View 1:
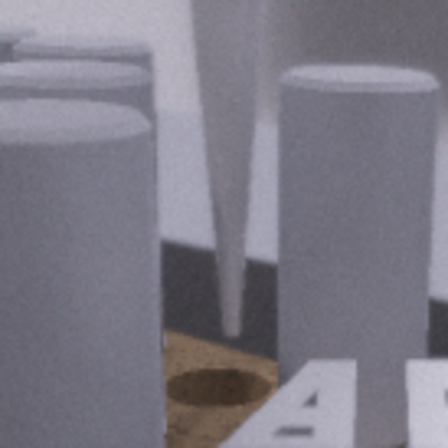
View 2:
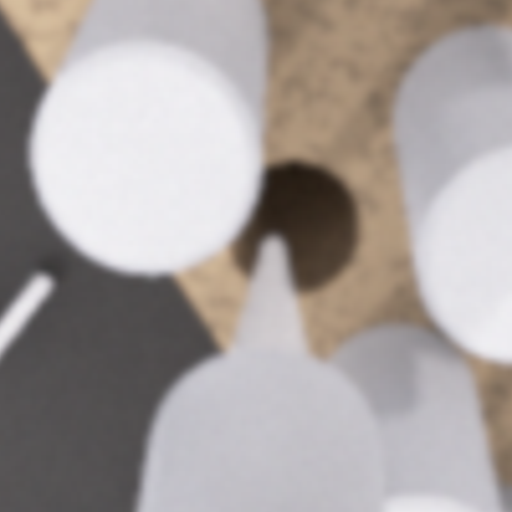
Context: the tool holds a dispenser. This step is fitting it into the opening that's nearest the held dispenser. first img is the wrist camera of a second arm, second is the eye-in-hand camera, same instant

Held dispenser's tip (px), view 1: (231, 334)
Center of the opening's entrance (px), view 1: (217, 387)
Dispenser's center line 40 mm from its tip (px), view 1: (227, 38)
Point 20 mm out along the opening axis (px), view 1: (214, 251)
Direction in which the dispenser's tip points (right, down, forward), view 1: [-0.03, 0.92, 0.38]
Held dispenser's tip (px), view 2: (273, 247)
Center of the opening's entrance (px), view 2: (292, 229)
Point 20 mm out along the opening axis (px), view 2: (292, 292)
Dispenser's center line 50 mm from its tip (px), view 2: (265, 445)
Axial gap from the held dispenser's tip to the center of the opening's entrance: 8.0 mm
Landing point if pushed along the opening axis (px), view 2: (274, 223)
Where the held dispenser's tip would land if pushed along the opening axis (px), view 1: (232, 386)
